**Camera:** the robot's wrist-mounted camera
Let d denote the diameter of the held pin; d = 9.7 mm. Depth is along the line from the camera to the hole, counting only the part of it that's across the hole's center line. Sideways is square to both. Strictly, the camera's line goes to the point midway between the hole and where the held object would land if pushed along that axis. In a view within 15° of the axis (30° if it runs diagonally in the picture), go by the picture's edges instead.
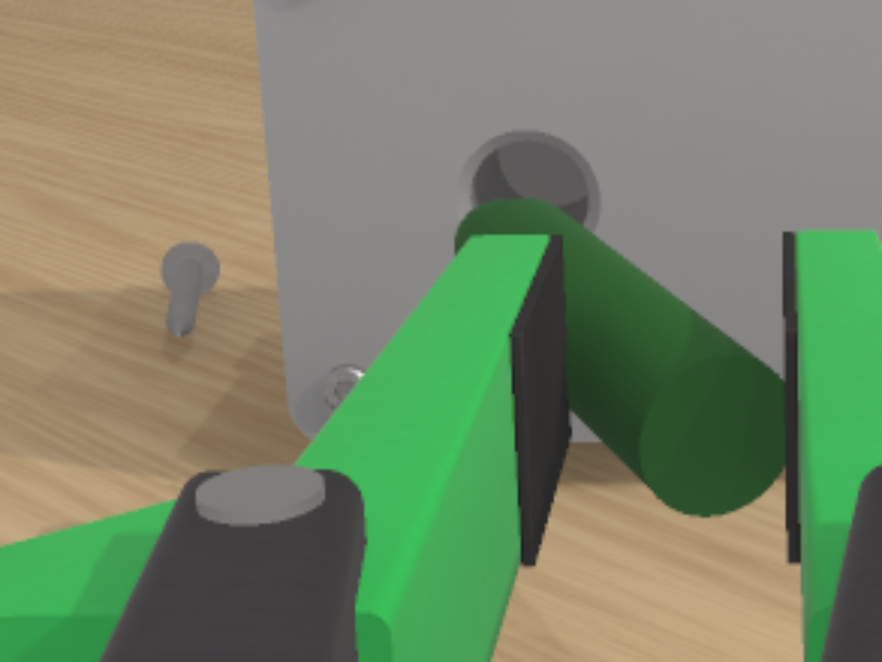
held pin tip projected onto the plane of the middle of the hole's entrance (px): (529, 177)
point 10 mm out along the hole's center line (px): (513, 231)
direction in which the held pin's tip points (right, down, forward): [-0.43, -0.27, 0.86]
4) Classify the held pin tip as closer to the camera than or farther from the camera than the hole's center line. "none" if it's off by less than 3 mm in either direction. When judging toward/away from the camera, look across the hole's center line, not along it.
none
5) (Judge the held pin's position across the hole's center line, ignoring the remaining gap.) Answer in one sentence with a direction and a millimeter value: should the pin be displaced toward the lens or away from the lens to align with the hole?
It should be displaced 2.0 mm away from the lens.
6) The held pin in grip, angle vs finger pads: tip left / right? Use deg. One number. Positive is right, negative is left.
-25
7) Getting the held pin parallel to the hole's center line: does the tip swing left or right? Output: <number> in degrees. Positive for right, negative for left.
23
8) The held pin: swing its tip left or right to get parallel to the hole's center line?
right
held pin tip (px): (495, 241)
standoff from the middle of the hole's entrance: 21.1 mm
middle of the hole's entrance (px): (528, 201)
